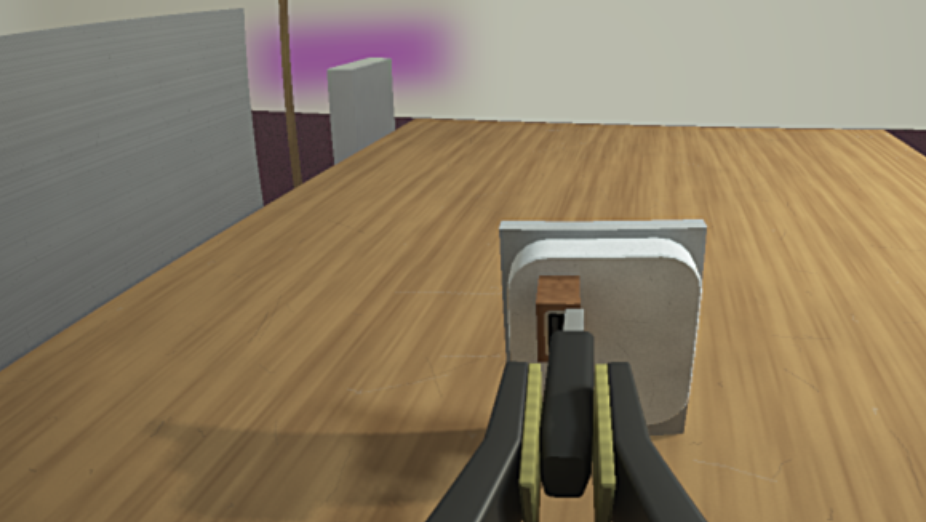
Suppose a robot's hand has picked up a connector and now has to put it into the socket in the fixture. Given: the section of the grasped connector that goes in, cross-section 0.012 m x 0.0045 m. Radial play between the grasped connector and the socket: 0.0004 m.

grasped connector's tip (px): (574, 328)
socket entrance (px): (558, 334)
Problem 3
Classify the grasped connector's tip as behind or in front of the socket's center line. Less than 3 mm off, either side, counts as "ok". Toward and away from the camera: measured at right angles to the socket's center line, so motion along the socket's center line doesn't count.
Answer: in front
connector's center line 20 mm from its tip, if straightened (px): (574, 378)
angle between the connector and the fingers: 7.7°
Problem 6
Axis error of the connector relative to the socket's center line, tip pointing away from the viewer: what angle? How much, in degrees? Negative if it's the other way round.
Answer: -0.1
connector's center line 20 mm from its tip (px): (571, 378)
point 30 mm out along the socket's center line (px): (555, 411)
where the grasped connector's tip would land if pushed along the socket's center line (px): (574, 322)
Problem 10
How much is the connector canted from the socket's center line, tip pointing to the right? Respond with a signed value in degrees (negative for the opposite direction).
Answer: 2.4
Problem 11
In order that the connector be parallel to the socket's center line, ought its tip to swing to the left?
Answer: yes
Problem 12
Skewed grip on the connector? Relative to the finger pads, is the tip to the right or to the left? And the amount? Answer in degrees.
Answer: 2.5° right
